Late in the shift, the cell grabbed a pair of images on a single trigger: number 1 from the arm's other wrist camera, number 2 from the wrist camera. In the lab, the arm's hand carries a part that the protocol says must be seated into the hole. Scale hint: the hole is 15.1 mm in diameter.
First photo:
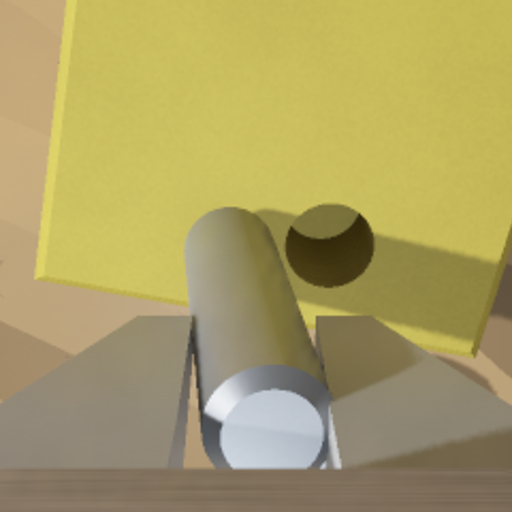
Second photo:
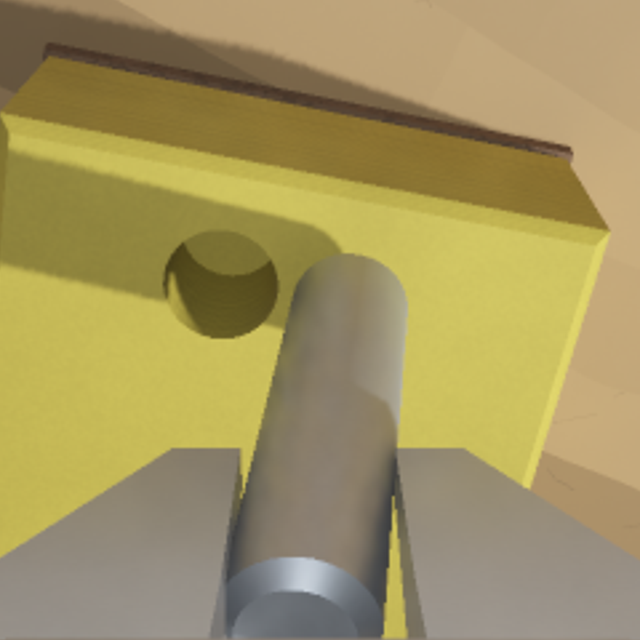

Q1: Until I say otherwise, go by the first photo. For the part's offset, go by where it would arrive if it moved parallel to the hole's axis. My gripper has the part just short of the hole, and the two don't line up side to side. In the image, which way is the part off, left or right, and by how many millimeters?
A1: Left, 16.8 mm
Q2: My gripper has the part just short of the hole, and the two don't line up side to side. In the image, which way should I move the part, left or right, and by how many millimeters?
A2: Right, 16.8 mm
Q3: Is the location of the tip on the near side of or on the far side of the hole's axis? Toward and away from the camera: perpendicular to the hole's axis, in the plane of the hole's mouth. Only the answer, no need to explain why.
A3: near side
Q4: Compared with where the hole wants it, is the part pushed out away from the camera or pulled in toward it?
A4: Pulled in
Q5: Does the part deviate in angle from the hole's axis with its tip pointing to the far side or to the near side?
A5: far side
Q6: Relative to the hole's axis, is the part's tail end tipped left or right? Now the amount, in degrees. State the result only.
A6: 5° right
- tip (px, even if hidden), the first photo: (228, 247)
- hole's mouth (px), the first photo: (329, 246)
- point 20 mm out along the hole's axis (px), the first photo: (338, 292)
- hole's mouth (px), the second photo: (220, 285)
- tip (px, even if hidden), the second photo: (350, 301)
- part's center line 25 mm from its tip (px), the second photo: (335, 394)
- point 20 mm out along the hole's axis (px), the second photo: (209, 346)
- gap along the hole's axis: 3.2 mm
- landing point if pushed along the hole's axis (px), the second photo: (350, 292)
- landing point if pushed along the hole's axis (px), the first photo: (229, 241)
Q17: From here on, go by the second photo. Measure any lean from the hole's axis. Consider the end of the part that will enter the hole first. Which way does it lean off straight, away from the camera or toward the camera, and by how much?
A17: Toward the camera, 4°
